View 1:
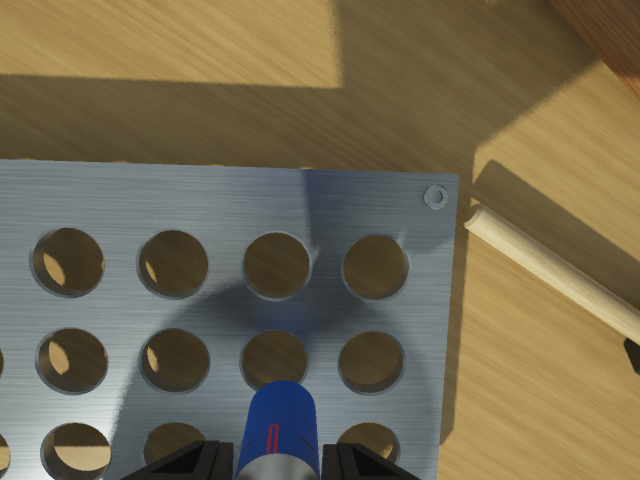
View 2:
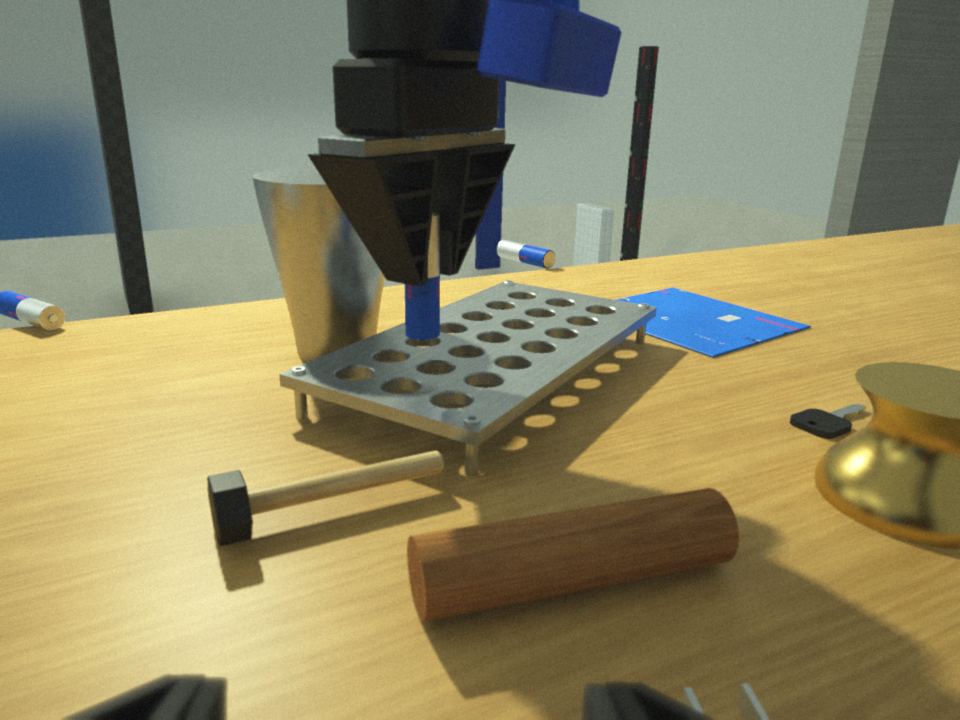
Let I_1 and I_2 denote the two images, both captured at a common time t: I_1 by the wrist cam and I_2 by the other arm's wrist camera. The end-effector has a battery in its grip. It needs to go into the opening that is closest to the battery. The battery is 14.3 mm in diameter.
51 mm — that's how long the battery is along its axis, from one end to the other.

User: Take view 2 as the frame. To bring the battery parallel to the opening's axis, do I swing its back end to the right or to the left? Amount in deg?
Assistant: Right, 0.3°

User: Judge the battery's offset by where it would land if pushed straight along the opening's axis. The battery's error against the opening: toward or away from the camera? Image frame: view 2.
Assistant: Away
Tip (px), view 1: (282, 410)
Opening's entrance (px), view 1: (274, 362)
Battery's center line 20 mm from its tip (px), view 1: (278, 470)
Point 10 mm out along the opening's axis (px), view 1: (272, 381)
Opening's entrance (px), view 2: (435, 367)
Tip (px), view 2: (422, 335)
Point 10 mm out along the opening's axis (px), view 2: (435, 344)
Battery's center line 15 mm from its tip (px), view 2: (422, 300)
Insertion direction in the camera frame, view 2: [-0.02, 0.94, 0.35]
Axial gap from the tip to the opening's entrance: 13.9 mm
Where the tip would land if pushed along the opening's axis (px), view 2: (423, 366)
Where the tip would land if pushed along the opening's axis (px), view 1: (283, 381)

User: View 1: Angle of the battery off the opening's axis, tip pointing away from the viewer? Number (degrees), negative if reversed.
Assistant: -1.0

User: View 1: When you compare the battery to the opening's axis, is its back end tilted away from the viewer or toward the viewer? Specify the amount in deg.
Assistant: Away, 1.0°

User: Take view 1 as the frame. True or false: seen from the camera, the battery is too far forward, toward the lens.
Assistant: False

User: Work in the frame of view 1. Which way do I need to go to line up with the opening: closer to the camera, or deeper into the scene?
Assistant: Closer to the camera.
